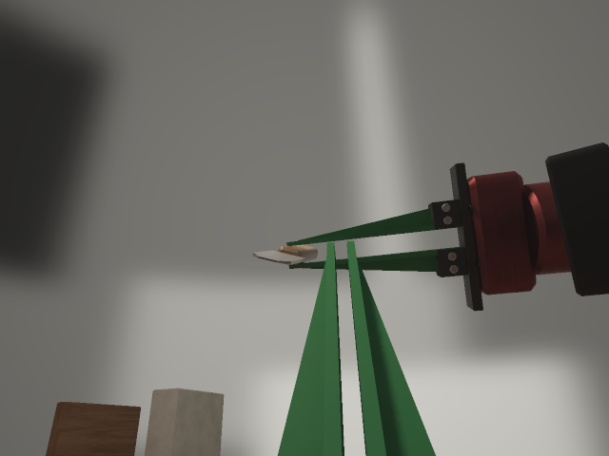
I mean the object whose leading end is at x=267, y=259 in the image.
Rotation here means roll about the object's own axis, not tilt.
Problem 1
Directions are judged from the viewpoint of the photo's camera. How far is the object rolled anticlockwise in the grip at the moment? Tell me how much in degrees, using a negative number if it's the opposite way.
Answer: -19
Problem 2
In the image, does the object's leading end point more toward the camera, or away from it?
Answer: toward
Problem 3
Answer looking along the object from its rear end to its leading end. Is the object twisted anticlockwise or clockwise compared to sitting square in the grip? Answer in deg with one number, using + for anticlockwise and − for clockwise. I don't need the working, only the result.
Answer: 19
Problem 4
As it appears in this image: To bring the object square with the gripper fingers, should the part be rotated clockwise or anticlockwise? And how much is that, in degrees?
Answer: anticlockwise, 19°
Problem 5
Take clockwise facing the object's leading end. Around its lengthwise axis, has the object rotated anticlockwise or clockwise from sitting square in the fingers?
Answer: clockwise
